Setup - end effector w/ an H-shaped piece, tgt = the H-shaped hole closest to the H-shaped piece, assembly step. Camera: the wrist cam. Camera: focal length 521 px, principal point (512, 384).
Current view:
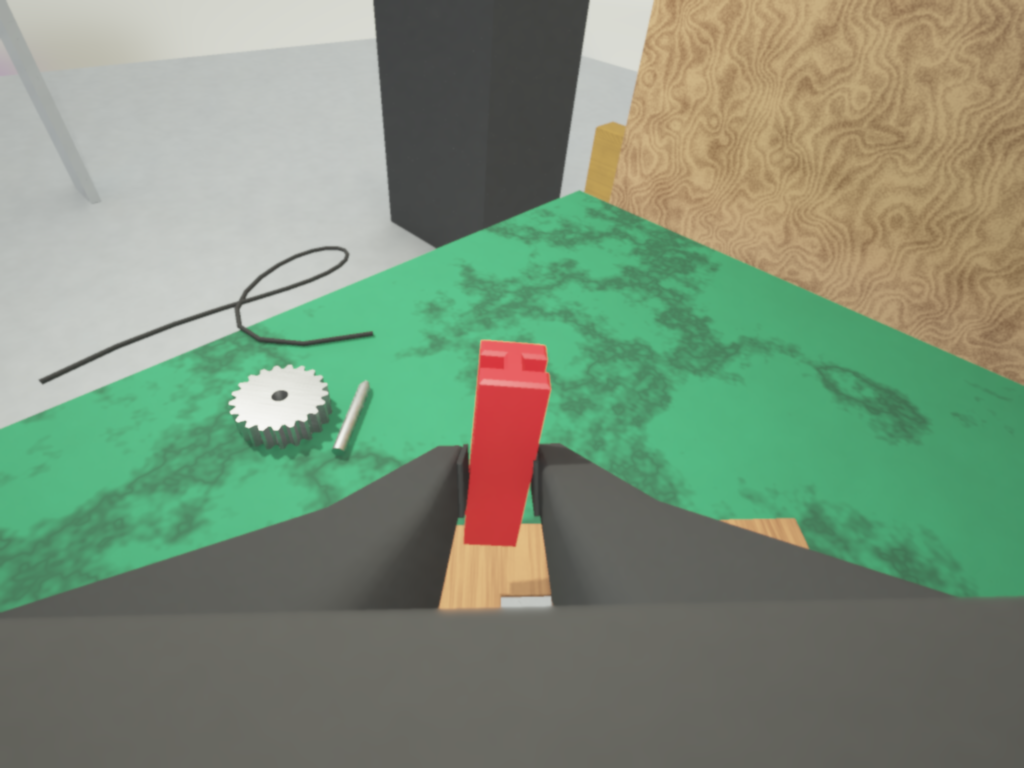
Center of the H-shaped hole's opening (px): (526, 619)
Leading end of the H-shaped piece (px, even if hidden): (489, 524)
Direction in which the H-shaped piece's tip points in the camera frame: [-0.12, 0.75, 0.66]
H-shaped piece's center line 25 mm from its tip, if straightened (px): (485, 461)
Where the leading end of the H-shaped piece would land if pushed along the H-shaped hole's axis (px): (492, 561)
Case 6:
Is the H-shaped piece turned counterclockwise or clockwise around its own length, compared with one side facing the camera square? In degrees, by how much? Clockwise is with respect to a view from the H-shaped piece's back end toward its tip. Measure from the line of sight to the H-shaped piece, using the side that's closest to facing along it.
Counterclockwise, 7 degrees
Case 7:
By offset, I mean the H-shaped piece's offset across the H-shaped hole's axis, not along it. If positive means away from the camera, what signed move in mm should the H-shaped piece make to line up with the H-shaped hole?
-16 mm
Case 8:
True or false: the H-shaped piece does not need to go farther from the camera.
True
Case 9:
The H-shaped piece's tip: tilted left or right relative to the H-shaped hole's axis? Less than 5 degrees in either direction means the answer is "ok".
Left
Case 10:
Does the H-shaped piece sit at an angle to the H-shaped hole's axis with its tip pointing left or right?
Left
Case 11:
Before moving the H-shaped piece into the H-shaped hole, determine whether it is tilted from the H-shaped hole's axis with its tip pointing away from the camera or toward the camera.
Toward
